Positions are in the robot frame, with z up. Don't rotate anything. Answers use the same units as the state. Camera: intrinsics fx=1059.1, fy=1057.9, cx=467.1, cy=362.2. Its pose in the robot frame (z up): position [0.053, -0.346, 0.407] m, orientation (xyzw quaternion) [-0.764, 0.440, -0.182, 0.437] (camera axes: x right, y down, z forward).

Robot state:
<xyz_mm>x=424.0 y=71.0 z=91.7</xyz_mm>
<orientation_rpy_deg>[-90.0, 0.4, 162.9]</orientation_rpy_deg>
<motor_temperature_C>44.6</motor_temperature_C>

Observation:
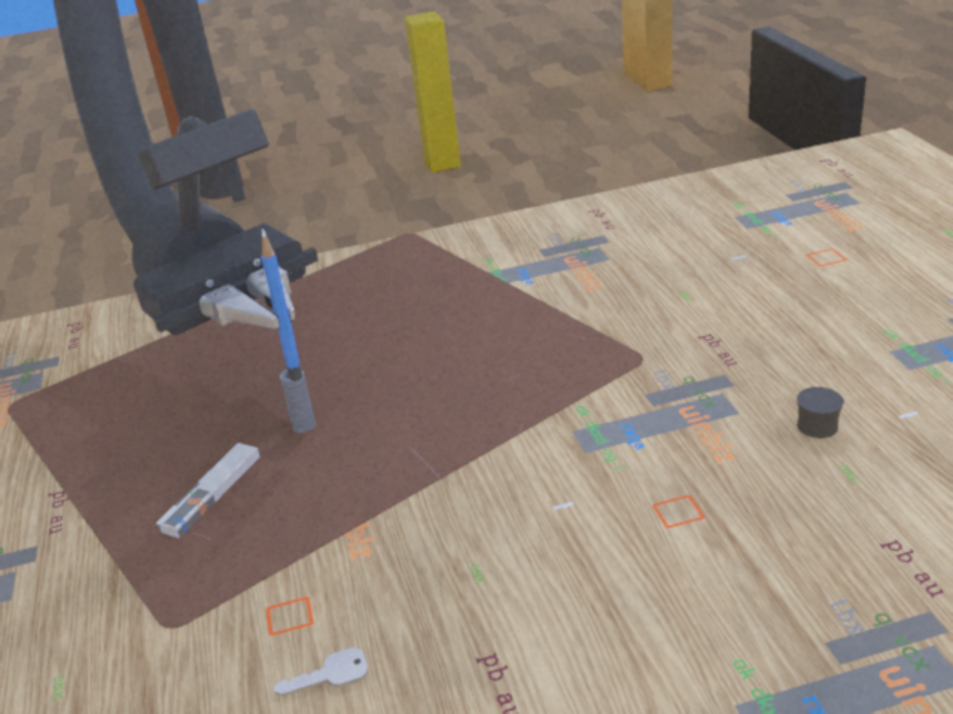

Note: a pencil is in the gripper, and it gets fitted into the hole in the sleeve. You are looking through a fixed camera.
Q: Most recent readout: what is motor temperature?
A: 44.6 C
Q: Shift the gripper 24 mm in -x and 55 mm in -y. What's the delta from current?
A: x=-24.0 y=-55.0 z=0.0
